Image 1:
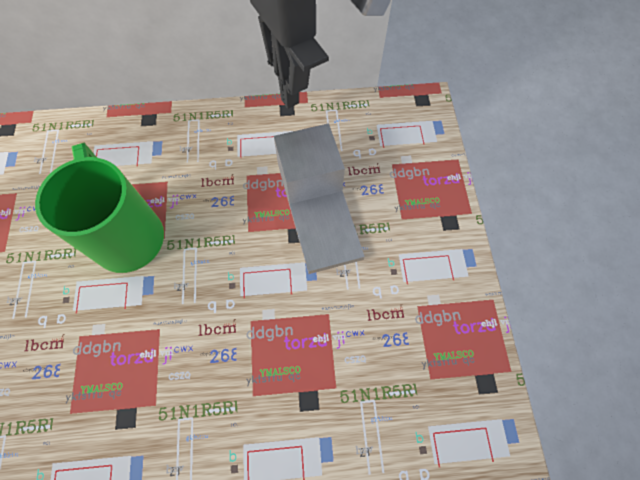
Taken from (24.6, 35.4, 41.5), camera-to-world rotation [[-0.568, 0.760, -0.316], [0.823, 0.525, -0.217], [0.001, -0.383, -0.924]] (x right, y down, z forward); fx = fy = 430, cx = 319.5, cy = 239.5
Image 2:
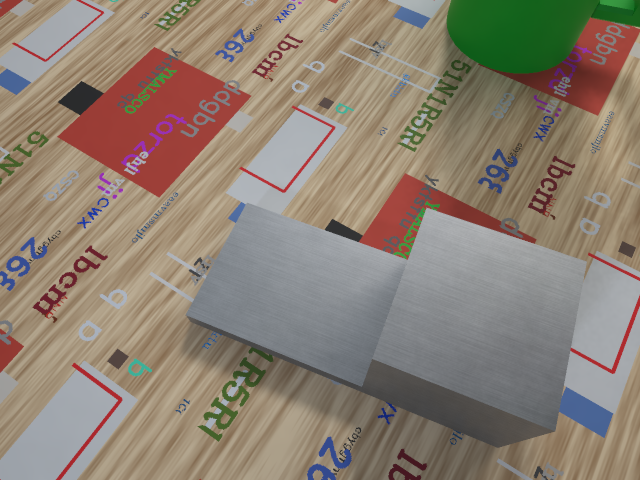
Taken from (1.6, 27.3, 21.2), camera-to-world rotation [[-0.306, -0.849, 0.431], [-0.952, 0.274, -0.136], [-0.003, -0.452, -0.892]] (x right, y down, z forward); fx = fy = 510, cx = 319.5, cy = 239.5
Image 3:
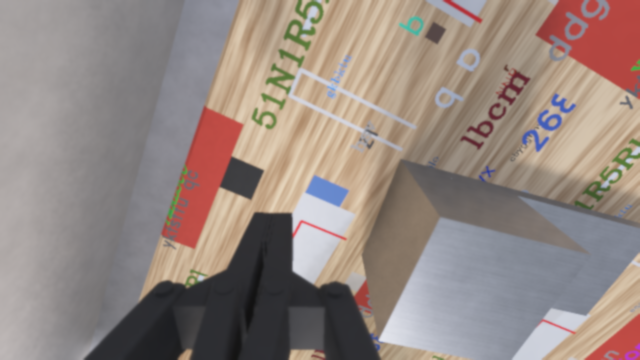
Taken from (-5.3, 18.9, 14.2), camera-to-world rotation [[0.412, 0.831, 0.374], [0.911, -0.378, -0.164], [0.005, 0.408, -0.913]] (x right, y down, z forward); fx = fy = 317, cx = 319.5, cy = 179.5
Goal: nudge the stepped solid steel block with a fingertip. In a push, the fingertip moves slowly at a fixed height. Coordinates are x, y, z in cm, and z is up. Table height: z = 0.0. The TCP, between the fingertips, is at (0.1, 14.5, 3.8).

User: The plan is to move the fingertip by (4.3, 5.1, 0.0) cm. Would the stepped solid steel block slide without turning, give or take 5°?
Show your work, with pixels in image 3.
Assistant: The push goes from (274, 229) to (433, 266).
In image 3, it goes mostly right.
The center of mass is at (472, 255). Projected to the push's height, it's at (488, 278).
The push's line passes through the center of mass.
Pushing right, through the center of mass, slides it with almost no turn.
Answer: Yes
